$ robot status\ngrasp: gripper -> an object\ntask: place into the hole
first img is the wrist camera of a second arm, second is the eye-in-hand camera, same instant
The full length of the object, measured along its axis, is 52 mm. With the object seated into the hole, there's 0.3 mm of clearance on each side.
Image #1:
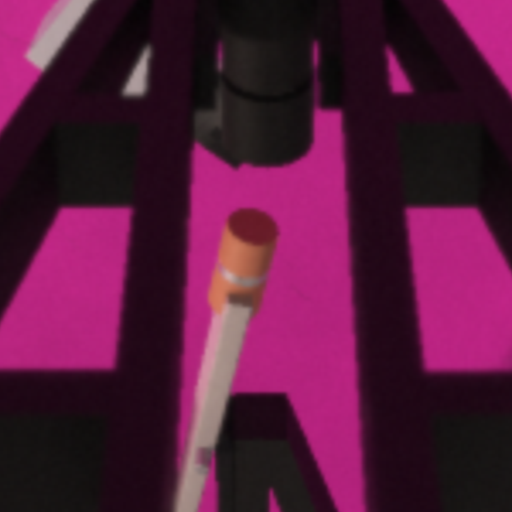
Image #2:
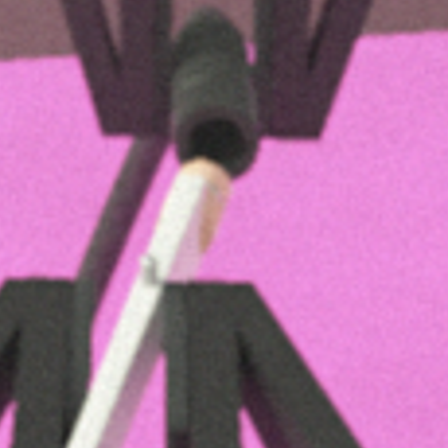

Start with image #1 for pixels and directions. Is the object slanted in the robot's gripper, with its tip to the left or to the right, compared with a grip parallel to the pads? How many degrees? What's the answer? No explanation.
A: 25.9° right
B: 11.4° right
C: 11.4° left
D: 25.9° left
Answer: B
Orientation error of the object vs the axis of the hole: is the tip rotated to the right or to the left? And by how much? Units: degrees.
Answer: right, 11.4°
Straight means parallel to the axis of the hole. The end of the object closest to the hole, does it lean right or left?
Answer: It leans right.
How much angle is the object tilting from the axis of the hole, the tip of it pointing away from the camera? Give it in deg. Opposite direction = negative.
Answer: -0.1
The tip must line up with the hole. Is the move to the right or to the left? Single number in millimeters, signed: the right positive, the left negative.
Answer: 1.4
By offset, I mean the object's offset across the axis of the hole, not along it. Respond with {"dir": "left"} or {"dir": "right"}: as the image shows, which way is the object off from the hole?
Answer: {"dir": "left"}
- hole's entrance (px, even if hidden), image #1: (268, 137)
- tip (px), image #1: (252, 226)
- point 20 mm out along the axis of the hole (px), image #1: (269, 312)
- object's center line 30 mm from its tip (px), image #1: (193, 466)
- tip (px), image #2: (203, 186)
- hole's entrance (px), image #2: (216, 145)
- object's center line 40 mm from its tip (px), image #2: (103, 429)
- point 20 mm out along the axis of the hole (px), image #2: (224, 245)
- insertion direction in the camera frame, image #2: [0.04, -0.33, 0.94]
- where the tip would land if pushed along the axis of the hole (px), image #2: (201, 141)
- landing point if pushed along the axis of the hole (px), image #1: (252, 139)
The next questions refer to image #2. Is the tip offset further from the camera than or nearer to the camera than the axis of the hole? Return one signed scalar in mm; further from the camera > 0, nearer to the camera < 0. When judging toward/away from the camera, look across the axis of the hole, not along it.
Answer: -0.5
